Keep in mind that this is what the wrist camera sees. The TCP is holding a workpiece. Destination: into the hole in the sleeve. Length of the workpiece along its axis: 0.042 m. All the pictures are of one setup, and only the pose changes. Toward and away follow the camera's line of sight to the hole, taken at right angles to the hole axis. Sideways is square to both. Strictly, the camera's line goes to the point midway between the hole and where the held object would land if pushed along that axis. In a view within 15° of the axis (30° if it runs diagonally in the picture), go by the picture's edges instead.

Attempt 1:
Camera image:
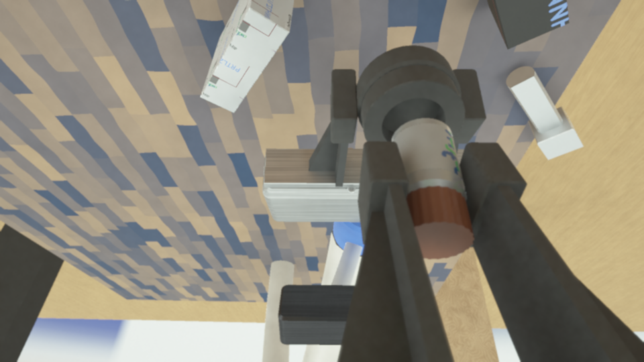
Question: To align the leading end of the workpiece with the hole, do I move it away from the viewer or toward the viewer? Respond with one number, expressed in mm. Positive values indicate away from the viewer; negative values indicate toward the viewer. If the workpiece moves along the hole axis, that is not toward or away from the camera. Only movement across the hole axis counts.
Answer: 3.1

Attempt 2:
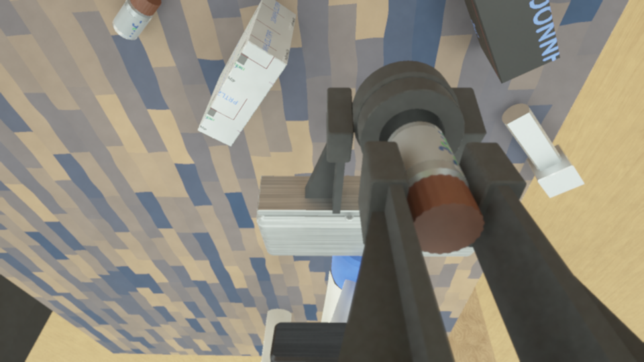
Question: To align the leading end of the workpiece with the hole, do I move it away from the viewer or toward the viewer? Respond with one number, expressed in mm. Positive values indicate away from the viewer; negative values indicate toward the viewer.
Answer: 0.0
